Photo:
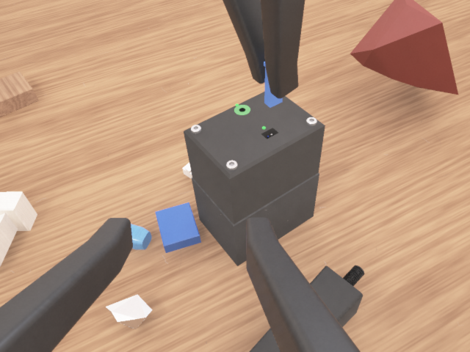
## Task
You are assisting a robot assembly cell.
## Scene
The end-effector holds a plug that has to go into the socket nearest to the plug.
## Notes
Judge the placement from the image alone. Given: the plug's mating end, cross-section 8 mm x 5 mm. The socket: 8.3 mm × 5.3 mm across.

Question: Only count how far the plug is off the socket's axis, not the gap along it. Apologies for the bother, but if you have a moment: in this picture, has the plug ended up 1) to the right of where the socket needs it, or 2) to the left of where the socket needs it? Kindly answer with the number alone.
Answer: 1
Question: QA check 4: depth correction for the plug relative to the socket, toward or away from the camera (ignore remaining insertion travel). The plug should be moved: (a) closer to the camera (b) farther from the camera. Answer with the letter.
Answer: a
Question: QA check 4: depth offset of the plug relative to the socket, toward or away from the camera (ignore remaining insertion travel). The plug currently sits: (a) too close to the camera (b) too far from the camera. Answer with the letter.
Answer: b
